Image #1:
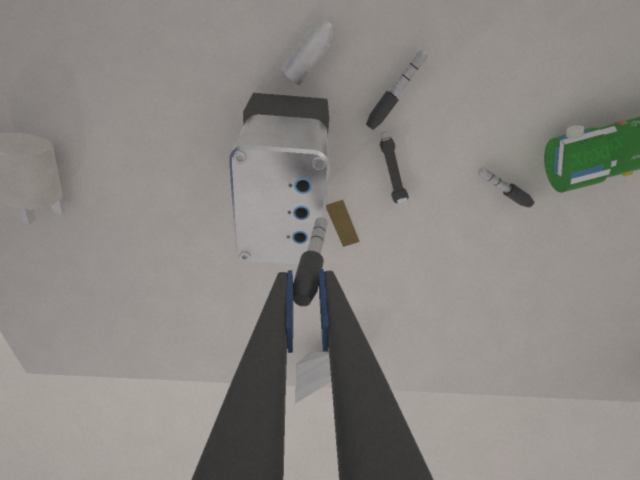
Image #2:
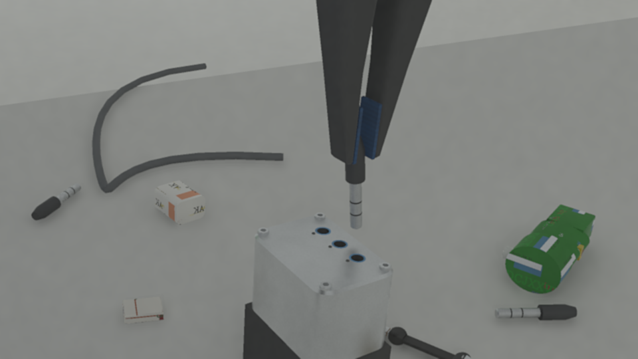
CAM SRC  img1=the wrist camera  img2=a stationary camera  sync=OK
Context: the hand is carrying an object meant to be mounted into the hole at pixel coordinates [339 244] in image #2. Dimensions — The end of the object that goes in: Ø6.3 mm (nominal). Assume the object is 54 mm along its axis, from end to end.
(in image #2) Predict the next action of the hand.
Swing the object's tail end 6° right and 7° to the far side, pivoting on its tip. Shift the object 7.7 mm left and 6.9 mm to the near side. Then slide it straight in.
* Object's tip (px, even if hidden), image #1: (321, 221)
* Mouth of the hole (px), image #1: (301, 212)
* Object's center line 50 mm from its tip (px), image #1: (304, 292)
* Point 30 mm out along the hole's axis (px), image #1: (299, 248)
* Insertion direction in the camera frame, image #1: [-0.01, -0.59, 0.81]
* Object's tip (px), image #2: (356, 226)
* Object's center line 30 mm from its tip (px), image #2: (355, 178)
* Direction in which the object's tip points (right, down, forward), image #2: [0.04, 0.84, 0.54]
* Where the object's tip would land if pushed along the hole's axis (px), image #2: (354, 239)
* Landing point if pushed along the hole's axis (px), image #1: (321, 213)
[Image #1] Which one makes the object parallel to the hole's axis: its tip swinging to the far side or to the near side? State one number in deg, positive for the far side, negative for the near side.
1
